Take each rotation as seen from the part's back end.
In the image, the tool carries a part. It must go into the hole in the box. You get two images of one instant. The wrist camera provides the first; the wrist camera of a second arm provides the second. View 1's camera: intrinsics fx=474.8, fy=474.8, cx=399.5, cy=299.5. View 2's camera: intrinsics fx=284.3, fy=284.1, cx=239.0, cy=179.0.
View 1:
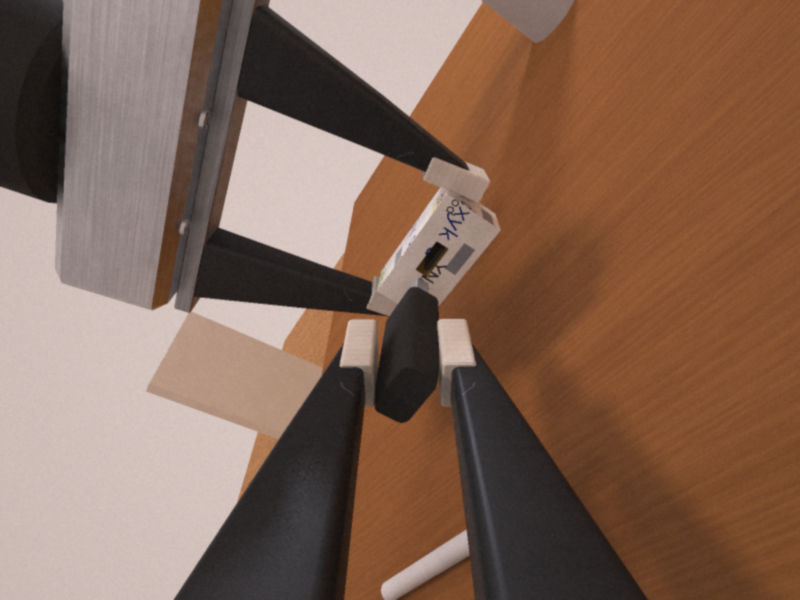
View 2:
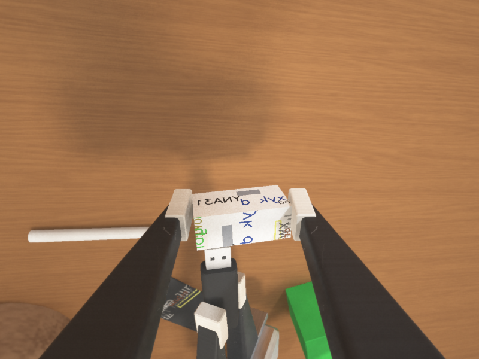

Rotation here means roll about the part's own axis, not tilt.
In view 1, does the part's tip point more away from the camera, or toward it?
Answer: away

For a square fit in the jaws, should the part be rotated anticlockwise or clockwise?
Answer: anticlockwise
